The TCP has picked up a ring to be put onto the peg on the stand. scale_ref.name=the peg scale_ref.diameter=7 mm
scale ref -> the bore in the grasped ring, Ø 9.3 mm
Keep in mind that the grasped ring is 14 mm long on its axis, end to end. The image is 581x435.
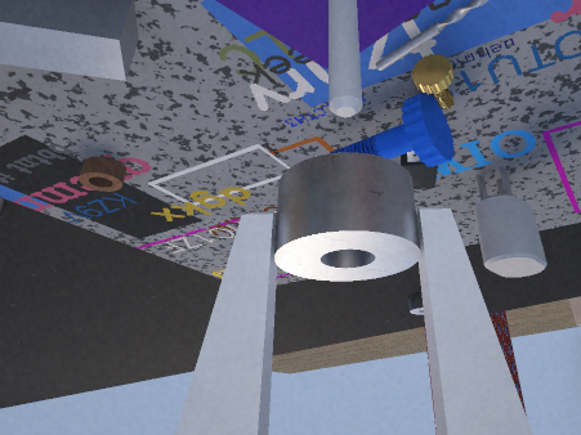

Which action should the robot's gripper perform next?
It's lined up and straight, so guide it straight on.
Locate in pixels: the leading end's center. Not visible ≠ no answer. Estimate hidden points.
(345, 186)
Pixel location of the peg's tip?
(345, 112)
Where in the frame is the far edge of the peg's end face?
(346, 117)
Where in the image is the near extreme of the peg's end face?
(345, 106)
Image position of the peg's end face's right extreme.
(355, 111)
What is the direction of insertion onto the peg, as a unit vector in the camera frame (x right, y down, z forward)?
[-0.03, -0.82, 0.57]
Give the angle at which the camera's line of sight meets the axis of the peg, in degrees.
54 degrees
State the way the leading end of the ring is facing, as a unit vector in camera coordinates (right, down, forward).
[-0.03, -0.82, 0.56]
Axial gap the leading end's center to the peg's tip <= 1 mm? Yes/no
no
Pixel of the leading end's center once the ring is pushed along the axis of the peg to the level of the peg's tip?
(343, 110)
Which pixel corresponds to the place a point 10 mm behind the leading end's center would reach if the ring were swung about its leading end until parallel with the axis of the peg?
(347, 237)
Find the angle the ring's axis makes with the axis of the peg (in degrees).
0 degrees
